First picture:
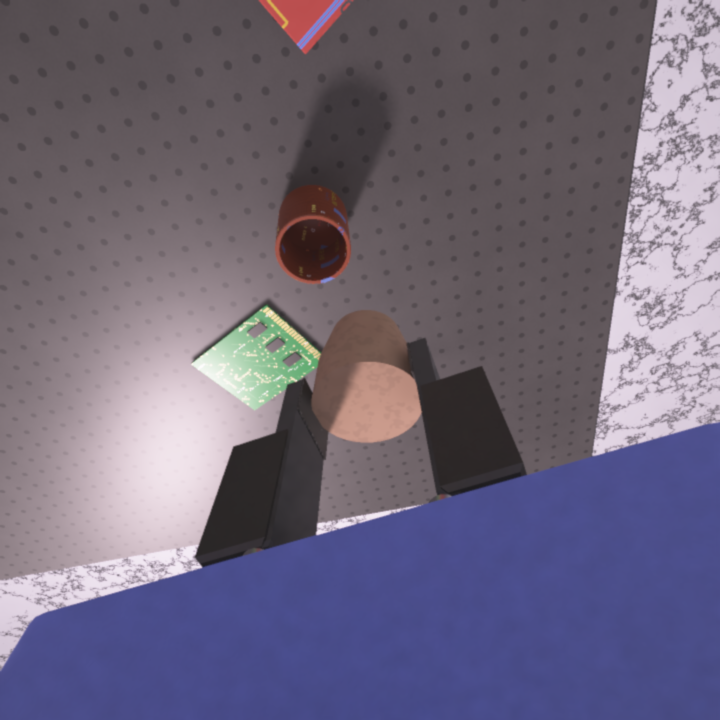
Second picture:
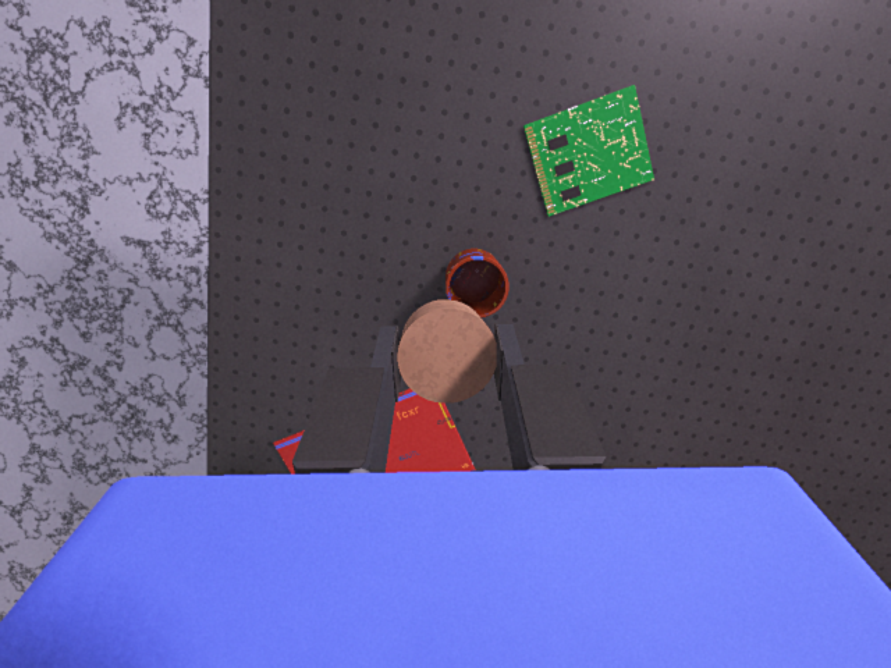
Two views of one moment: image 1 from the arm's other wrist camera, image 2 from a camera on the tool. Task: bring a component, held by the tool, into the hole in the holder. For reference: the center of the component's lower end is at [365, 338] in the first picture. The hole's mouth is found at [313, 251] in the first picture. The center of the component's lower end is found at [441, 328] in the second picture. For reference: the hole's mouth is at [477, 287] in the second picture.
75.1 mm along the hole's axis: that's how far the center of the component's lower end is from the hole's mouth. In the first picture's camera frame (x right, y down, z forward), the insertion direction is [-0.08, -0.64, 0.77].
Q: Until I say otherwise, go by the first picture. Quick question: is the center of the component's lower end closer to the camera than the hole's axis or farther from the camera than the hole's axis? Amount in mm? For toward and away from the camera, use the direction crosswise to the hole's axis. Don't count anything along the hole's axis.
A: Closer, 6.2 mm

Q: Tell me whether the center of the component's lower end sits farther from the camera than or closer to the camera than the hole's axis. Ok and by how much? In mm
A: Closer, 6.2 mm

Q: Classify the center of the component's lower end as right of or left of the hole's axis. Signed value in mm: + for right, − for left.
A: 17.2

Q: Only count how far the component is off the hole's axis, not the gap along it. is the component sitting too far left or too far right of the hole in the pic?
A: too far right

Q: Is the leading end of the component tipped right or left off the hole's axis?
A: Right

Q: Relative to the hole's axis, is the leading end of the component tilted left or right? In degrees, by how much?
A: Right, 4°
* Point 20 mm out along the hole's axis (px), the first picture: [313, 273]
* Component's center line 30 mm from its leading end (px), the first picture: [367, 403]
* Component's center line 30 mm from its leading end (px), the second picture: [447, 356]
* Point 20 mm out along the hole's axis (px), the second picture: [480, 295]
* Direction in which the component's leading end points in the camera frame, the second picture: [-0.07, -0.30, 0.95]
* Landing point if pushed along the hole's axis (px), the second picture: [442, 288]
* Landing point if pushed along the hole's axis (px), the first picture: [351, 235]
